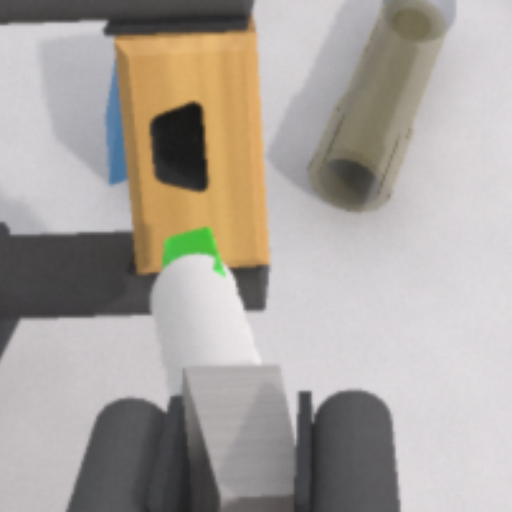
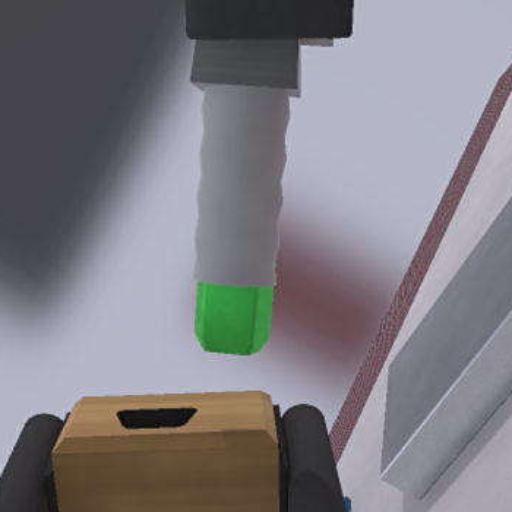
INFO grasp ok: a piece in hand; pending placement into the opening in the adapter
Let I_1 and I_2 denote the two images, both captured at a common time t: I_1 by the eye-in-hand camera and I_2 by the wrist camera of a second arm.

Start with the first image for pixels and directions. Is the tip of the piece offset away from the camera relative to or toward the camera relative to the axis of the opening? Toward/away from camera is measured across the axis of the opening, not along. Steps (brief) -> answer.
The first image: tip at [183, 259], opening at [178, 148]
The second image: tip at [228, 350], opening at [155, 418]
Let g be the gap along the axis, d the offset away from the first image's camera, and s the offset to the right in the first image
s ≈ 1.0 mm
In the first image it looks 15.0 mm out along the axis: 0.3 g + 0.95 d - 0.01 s = 15.0
In the second image it looks 9.5 mm out along the axis: 0.91 g - 0.09 d + 0.41 s = 9.5
Solving: g = 11.2 mm, d = 12.3 mm
Answer: Away

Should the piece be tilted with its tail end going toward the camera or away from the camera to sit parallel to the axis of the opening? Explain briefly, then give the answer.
Tip at [183, 259]
50 mm back along its center line: [243, 487]
If it were straight, that would be at [180, 450]
The difference has a component of 40.0 px away from the camera
At about 8.57 px/mm, that's 40.0 / 8.57 = 4.7 mm
Its tail end leans asin(4.7 / 50) = 5° that way, so its tip points toward the camera
Answer: Toward

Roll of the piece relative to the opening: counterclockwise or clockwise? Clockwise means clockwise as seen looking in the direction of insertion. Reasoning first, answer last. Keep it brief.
Across its tip, its midline runs from [165, 259] to [202, 259]
Matched to the opening, that would run from [165, 262] to [202, 257]
So it's rolled about 8° clockwise
Answer: Clockwise

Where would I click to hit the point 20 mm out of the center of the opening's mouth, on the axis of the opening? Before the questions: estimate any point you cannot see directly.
[177, 196]

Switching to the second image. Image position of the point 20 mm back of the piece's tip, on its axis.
[237, 220]

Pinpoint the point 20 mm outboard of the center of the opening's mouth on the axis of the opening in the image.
[146, 298]

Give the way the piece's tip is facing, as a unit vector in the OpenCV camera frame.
[-0.08, 0.97, 0.22]

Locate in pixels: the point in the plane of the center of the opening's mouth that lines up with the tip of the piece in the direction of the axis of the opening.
[231, 416]

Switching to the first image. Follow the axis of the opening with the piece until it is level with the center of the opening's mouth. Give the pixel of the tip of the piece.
[184, 229]
